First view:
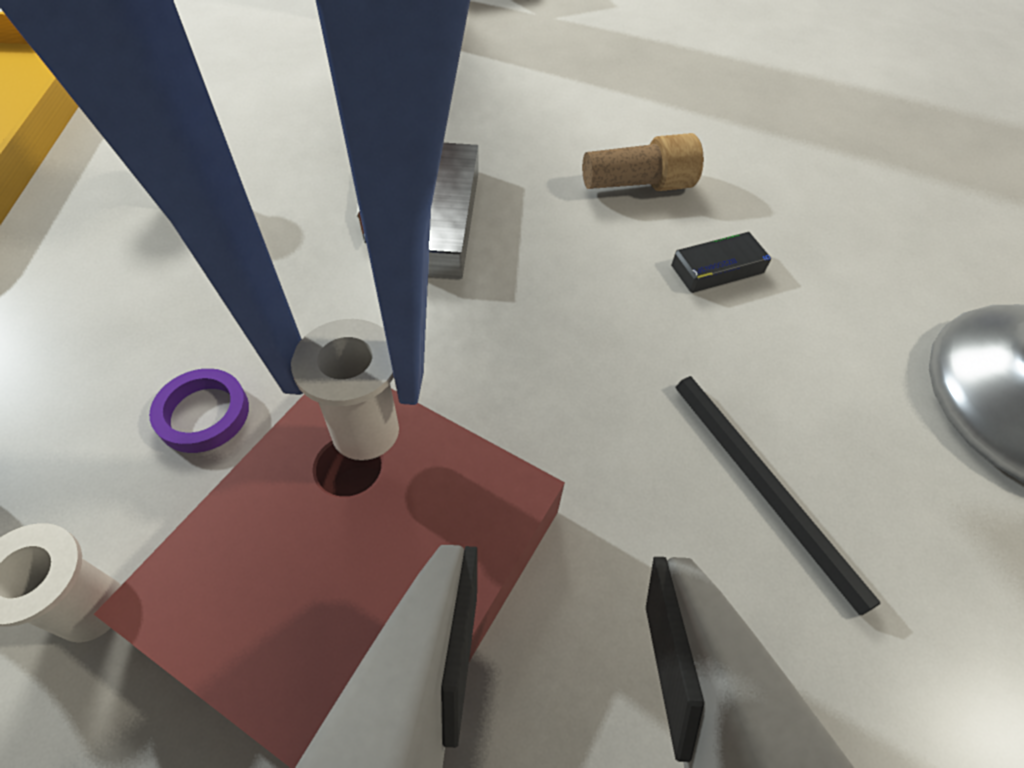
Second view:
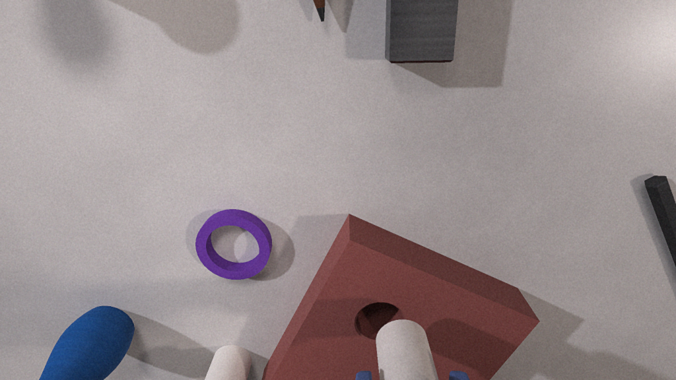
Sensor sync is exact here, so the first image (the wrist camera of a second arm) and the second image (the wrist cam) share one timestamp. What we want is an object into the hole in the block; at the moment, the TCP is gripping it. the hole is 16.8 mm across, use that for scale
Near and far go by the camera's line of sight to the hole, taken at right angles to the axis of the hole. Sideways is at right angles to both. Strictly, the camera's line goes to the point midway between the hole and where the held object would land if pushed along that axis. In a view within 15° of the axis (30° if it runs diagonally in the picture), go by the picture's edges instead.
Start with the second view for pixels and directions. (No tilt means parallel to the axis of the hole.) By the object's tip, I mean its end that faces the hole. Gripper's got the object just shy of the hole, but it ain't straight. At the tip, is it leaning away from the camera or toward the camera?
Away

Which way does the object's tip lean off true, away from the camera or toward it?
Away

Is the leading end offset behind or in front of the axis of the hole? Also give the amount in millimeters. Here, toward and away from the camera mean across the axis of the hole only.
In front, 3 mm

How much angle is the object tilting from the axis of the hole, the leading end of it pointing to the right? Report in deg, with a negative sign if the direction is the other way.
0
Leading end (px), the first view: [365, 430]
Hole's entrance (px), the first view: [348, 465]
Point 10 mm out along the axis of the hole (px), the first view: [341, 446]
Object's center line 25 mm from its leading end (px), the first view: [348, 368]
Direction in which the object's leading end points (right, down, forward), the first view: [-0.04, 0.59, 0.81]
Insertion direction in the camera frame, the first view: [-0.03, 0.57, 0.82]
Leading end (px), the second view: [401, 340]
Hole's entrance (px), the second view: [380, 323]
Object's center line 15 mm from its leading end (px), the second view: [408, 377]
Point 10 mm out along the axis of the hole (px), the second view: [382, 344]
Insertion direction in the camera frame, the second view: [0.00, -0.39, 0.92]
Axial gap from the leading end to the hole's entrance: 12 mm
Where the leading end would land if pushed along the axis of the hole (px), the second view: [396, 314]
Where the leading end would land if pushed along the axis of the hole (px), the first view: [372, 454]

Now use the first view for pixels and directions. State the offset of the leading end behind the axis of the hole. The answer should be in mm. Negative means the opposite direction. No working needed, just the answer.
1
